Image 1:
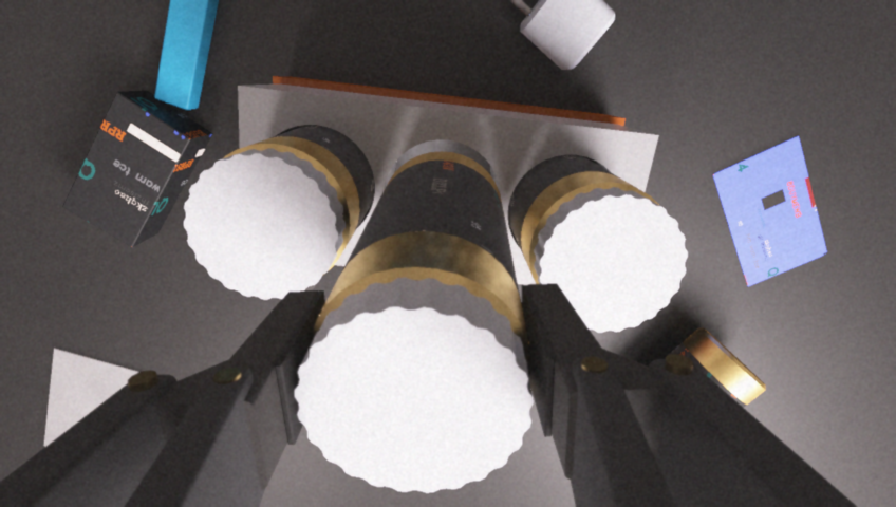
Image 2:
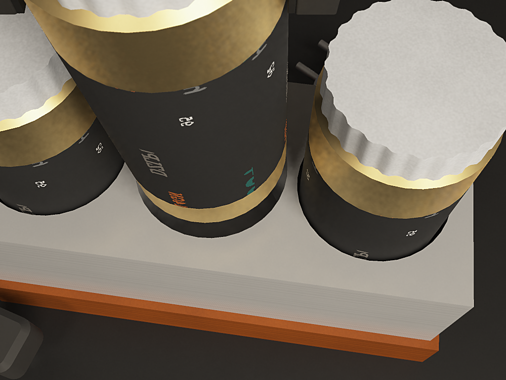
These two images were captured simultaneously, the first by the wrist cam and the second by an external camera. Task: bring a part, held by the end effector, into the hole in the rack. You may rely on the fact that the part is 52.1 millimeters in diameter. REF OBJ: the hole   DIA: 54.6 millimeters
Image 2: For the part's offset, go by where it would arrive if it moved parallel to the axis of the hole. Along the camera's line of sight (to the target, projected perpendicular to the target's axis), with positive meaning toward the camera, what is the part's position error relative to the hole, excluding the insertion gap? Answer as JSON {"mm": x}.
{"mm": 1}
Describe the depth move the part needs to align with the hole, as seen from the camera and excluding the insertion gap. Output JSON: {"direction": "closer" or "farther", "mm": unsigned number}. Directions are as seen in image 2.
{"direction": "farther", "mm": 1}
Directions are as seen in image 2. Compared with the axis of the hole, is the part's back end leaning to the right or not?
No
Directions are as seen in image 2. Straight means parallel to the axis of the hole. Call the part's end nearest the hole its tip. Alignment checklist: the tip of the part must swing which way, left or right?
left
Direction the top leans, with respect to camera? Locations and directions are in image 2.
Toward the camera.
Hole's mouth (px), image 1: [442, 199]
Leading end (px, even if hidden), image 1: [442, 209]
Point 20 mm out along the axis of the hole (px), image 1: [441, 210]
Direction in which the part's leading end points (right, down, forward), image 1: [0.03, -0.41, 0.91]
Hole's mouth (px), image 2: [211, 166]
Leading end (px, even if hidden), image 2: [209, 150]
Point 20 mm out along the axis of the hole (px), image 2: [207, 139]
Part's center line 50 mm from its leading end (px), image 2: [188, 75]
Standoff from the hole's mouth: 0.014 m
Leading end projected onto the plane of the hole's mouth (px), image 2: [211, 169]
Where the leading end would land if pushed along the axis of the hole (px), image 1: [442, 201]
